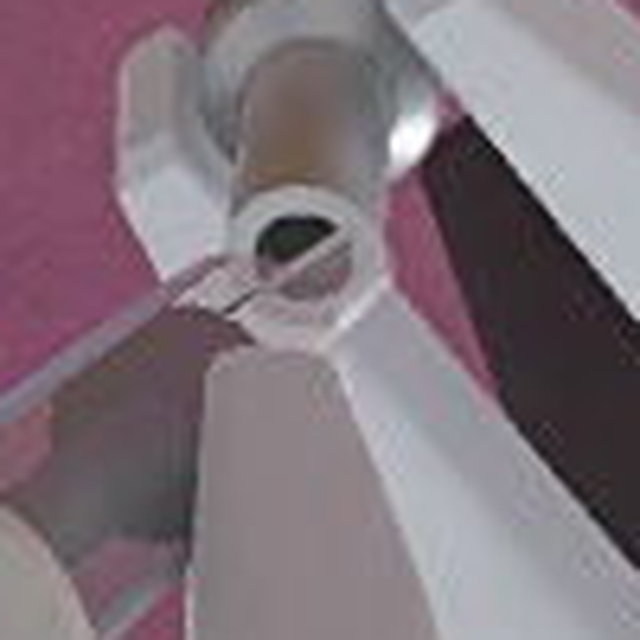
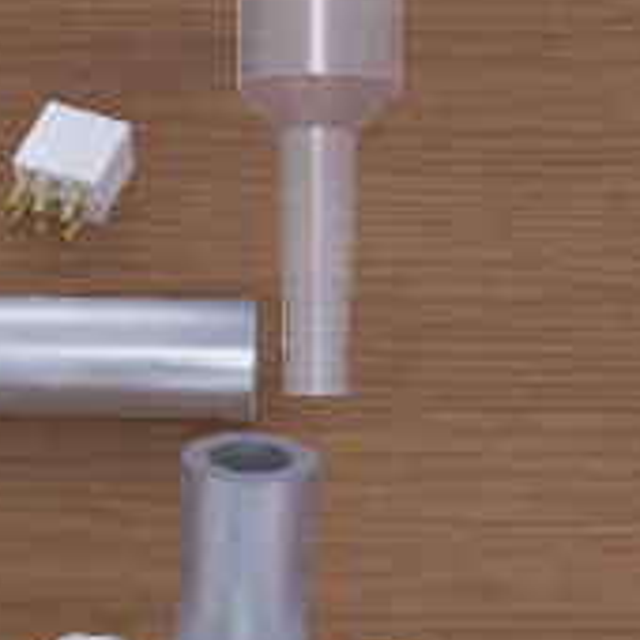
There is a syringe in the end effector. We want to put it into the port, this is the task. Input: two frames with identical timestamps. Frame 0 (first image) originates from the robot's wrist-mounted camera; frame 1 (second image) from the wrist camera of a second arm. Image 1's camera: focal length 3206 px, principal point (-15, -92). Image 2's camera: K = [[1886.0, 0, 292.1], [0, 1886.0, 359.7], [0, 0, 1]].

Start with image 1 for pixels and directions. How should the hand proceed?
Swing the syringe's tail end 15 deg right and 14 deg away from the camera, pivoting on its tip. Shift the syringe 3.2 mm left and 2.7 mm away from the camera. Then slide it straight in.
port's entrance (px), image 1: (302, 257)
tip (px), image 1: (357, 263)
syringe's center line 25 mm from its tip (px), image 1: (219, 379)
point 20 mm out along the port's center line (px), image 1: (283, 444)
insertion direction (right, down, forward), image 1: [0.14, -0.40, 0.91]
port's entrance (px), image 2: (250, 456)
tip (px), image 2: (315, 395)
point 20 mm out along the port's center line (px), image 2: (265, 171)
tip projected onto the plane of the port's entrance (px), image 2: (311, 460)
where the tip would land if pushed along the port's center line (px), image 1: (360, 222)
